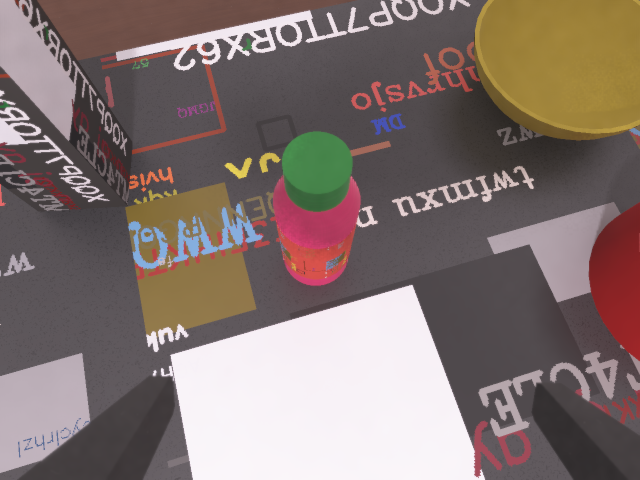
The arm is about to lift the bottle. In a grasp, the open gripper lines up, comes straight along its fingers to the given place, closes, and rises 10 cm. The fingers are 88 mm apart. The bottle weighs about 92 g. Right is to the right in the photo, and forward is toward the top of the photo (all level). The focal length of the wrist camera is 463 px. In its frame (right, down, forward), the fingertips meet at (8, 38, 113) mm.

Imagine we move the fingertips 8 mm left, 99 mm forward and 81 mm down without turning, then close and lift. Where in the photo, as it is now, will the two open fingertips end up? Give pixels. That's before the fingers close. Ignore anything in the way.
(227, 181) and (410, 185)

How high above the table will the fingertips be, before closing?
76 mm

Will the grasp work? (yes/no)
yes

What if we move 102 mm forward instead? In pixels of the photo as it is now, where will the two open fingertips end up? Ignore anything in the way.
(208, 56) and (483, 62)
